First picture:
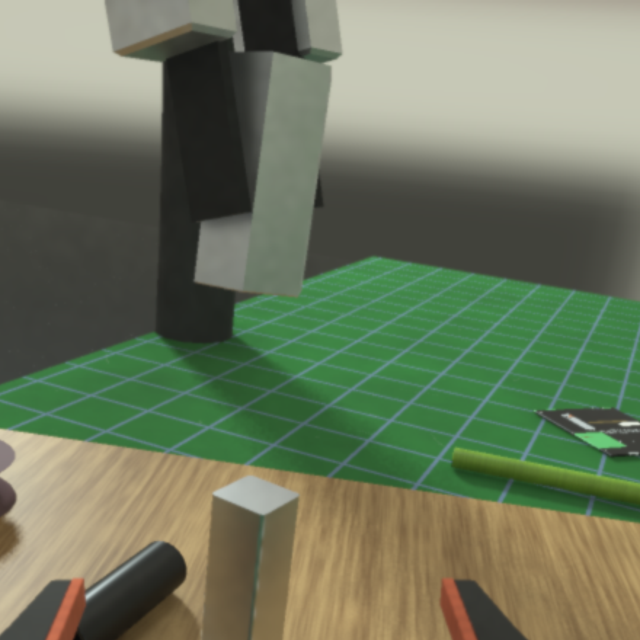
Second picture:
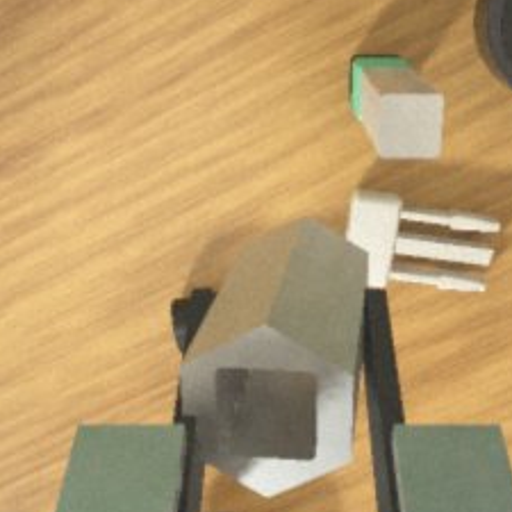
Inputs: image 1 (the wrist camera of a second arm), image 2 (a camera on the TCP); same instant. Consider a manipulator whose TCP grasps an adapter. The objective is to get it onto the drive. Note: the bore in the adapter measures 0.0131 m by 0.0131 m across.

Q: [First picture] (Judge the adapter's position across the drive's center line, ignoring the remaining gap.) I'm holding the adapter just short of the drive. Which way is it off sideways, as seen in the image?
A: Left.
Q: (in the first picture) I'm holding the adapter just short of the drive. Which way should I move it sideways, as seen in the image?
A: Right.
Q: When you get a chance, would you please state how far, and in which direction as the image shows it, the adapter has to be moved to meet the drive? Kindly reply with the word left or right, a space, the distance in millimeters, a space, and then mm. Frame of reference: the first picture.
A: right 5.3 mm
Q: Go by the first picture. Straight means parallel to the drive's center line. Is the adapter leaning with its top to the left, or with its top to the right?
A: Top to the right
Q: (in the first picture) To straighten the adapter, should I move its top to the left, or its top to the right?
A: Top to the left
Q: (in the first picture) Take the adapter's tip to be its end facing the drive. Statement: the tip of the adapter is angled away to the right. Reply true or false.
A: false
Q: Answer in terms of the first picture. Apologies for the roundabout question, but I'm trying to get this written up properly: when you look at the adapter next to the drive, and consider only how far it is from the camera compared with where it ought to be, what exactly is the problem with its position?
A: It's too far from the camera
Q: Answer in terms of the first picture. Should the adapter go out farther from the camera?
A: No
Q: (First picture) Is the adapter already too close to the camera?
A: No
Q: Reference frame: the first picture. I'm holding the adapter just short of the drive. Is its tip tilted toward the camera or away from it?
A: Toward the camera.
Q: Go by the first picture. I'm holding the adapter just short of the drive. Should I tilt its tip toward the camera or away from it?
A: Away from the camera.
